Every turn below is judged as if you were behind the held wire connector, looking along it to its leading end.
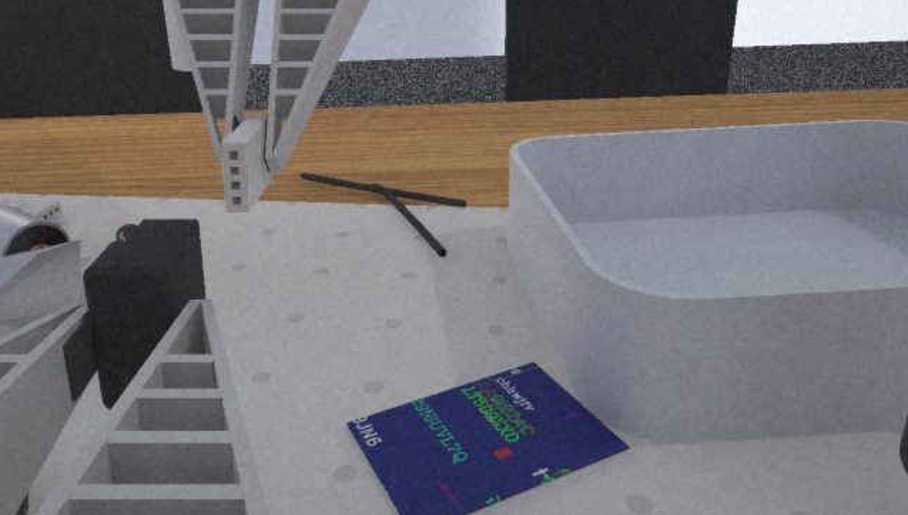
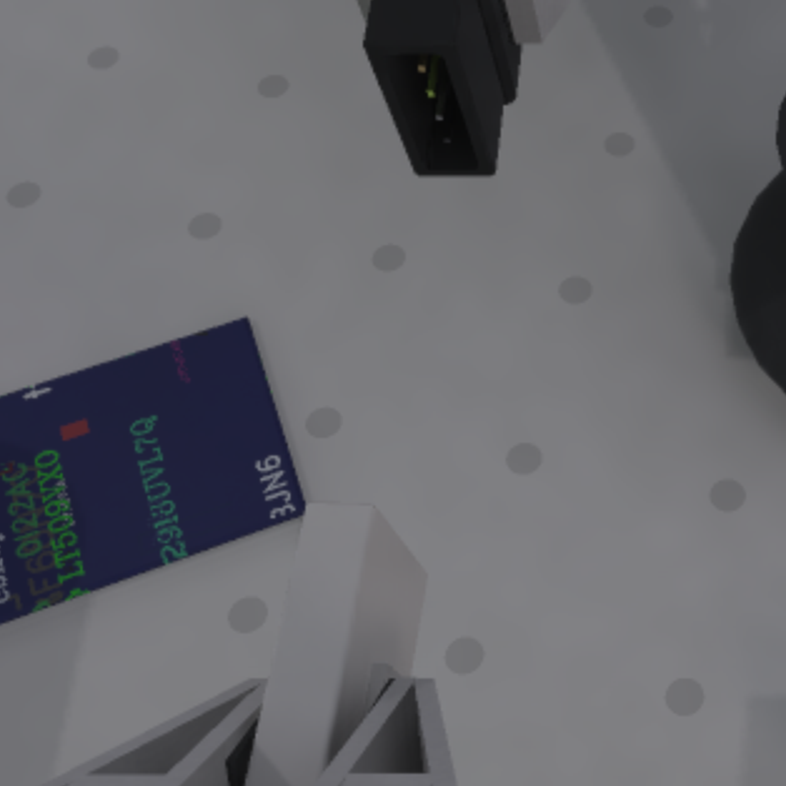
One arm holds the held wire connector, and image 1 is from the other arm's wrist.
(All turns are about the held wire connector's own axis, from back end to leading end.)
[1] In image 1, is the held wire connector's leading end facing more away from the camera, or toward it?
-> toward
